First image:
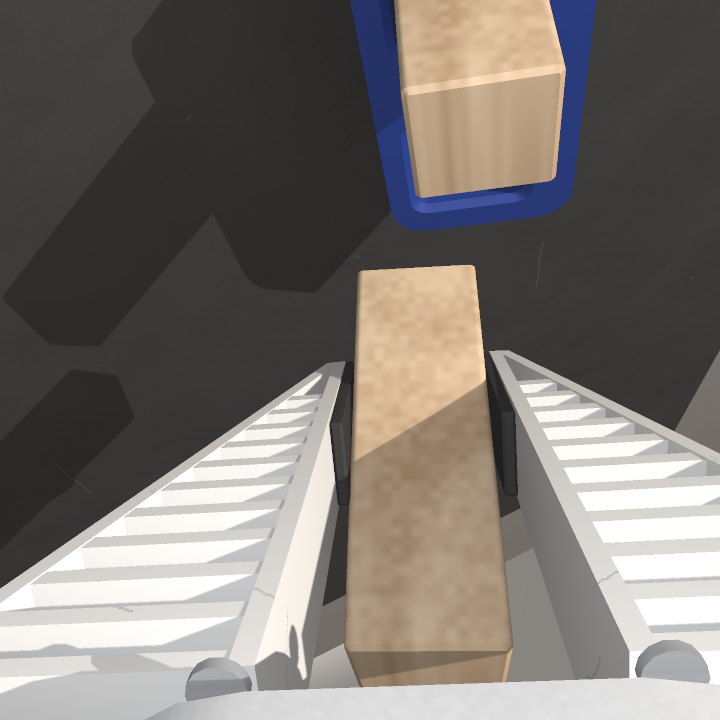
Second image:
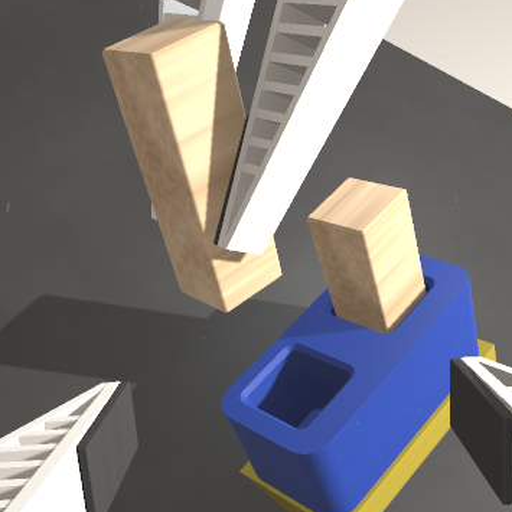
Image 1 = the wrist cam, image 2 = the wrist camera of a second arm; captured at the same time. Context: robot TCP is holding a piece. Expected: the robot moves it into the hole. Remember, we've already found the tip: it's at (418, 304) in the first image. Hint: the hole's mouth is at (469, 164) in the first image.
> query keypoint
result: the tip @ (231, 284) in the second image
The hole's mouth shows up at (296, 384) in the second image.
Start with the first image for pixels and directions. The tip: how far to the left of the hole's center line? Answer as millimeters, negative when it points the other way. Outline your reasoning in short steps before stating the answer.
Tip at (418, 304), hole at (469, 164)
Gap along the axis ≈ 42.3 mm
Pushed straight in, it lands at (408, 170)
Its miss has a component of 61.9 px left
Scale that way ≈ 3.86 px/mm
Offset = 61.9 / 3.86 = 16.0 mm
So: 16.0
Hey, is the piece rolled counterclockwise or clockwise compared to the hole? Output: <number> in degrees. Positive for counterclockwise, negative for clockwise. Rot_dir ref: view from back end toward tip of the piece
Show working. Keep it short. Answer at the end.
Across its tip, its midline runs from (366, 306) to (469, 301)
Matched to the hole, that would run from (367, 309) to (469, 299)
So it's rolled about 4° clockwise
So: -4
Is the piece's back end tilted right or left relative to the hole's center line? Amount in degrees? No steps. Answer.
1° left
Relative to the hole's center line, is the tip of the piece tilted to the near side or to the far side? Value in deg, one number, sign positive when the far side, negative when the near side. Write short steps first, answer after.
If it were straight, the piece would be seen about 56° from end-on
It's seen about 48° from end-on
Its back end leans 56 - 48 = 8° to the near side, so its tip points to the far side
So: 8
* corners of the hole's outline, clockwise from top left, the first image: (406, 129), (529, 112), (525, 196), (418, 209)
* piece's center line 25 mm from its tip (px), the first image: (420, 391)
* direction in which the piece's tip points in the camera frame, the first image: [0.03, -0.79, 0.61]
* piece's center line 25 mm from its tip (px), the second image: (212, 219)
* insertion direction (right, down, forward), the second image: [0.32, 0.66, 0.68]
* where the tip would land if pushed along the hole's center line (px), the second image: (267, 367)
